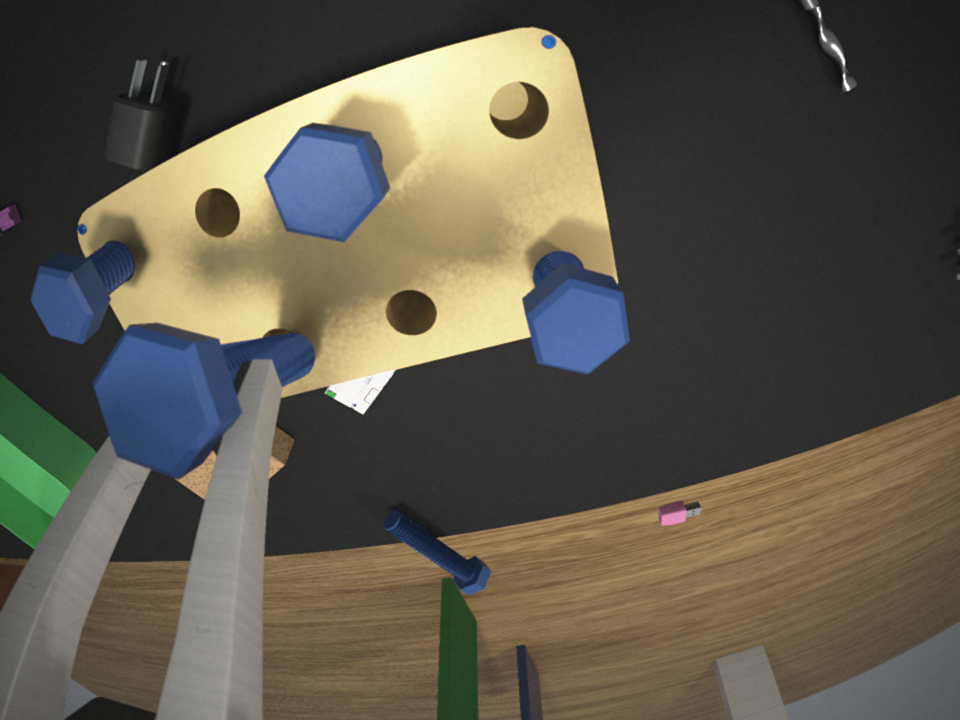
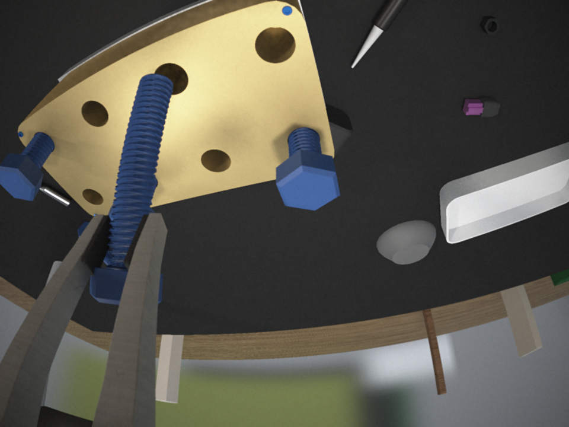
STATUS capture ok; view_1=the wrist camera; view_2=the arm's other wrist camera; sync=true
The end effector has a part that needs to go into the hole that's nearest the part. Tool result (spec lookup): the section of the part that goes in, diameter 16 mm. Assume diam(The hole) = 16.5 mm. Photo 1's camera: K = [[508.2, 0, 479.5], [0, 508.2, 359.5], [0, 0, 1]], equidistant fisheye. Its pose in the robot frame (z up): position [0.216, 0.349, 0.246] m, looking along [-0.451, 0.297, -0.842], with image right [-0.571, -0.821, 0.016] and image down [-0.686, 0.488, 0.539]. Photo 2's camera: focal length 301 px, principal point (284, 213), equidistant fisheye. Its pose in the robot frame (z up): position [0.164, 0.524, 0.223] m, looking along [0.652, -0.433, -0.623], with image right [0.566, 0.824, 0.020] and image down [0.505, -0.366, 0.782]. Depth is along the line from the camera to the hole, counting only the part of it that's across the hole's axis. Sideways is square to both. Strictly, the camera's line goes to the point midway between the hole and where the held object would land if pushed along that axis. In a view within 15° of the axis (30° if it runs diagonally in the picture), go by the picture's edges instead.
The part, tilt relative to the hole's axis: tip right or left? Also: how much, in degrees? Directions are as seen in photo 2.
Left, 16 degrees
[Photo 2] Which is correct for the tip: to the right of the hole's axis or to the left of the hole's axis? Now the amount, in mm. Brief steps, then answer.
Tip at (156, 83), hole at (170, 79)
Gap along the axis ≈ 3.4 mm
Pushed straight in, it lands at (159, 79)
Its miss has a component of 9.6 px left
Scale that way ≈ 2.14 px/mm
Offset = 9.6 / 2.14 = 4.5 mm
Final answer: Left, 4.5 mm
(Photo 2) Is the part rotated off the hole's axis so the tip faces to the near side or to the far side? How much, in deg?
Near side, 22 degrees
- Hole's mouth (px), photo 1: (282, 349)
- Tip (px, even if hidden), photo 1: (294, 355)
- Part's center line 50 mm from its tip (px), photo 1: (236, 374)
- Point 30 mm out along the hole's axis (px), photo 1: (253, 401)
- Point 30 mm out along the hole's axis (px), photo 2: (149, 116)
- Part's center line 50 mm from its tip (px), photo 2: (133, 192)
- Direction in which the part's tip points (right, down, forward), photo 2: [0.03, -0.98, 0.20]
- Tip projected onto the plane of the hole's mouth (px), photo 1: (297, 350)
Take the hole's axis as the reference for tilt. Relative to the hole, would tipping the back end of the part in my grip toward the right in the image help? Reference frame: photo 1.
Yes
